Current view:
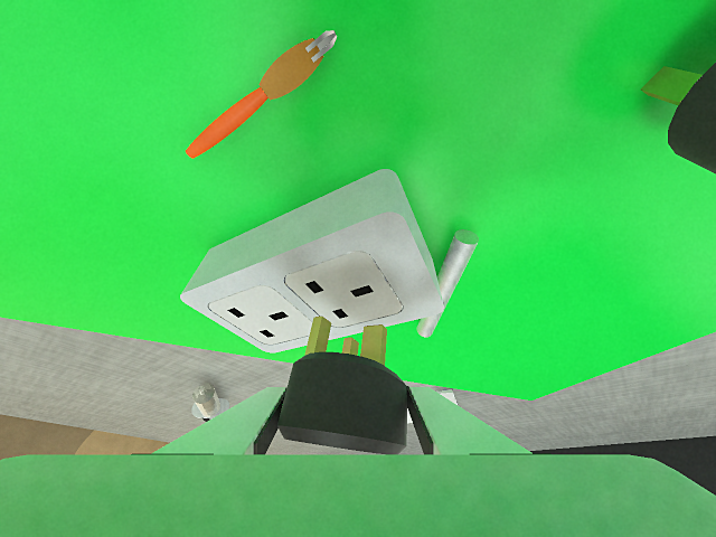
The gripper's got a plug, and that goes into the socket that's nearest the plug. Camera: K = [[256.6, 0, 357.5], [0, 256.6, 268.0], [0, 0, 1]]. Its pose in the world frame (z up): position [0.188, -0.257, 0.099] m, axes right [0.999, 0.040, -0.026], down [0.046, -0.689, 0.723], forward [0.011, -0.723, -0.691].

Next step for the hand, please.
Tilt the plug's rear end 5° to the right and 9° nearer to the camera, pivoting on its leading end. Move the plug 6 mm to the left and 1 mm further from the camera. Then push it straight in.
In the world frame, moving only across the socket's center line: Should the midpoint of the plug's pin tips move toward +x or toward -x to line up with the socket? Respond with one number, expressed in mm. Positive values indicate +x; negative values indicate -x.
-6
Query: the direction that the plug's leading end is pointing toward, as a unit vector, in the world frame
[0.09, 0.16, -0.98]
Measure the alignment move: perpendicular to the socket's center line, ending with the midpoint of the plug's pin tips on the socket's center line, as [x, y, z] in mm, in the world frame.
[-5.6, -0.5, 0.0]
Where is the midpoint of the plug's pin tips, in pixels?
[358, 328]
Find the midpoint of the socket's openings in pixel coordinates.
[346, 295]
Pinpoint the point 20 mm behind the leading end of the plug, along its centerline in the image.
[351, 382]
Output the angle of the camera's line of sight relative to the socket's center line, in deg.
53°
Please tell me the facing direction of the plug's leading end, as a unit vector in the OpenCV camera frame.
[0.12, -0.82, 0.56]
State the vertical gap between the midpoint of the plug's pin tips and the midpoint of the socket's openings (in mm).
16 mm
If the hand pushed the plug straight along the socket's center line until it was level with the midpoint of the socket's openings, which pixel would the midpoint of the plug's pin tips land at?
[359, 295]
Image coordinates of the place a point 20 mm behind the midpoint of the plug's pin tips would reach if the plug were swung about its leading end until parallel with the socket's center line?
[356, 380]
